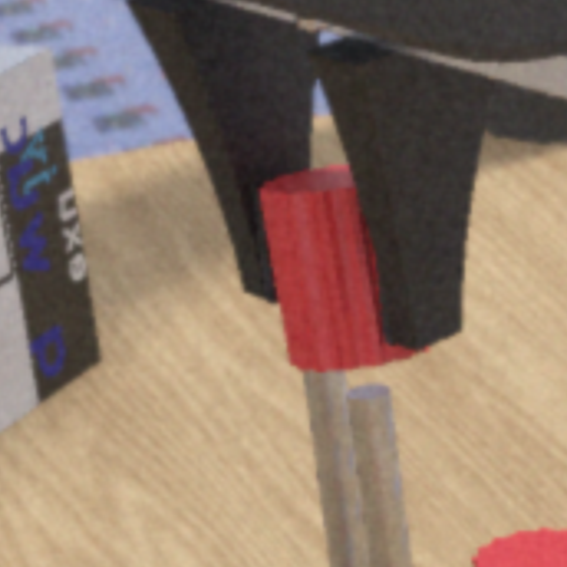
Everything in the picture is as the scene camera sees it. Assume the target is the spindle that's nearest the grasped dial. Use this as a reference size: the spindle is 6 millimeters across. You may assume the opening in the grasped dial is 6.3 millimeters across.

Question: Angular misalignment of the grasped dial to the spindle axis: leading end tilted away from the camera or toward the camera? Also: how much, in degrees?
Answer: toward, 6.9°
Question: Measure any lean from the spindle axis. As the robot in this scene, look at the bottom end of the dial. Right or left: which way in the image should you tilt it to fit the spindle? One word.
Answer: left
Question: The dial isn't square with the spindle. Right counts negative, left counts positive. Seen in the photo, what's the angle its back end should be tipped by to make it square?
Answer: -2.0°
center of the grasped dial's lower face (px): (363, 352)
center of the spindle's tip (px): (368, 391)
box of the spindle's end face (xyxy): [346, 384, 390, 399]
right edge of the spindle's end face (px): (390, 389)
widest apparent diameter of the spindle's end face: 44 px
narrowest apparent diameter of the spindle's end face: 15 px
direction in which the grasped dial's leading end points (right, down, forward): [0.12, 0.94, 0.31]
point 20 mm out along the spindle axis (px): (349, 249)
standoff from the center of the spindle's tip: 5 mm
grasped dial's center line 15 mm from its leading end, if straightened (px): (349, 245)
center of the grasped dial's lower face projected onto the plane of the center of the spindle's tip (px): (368, 389)
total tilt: 7.2°
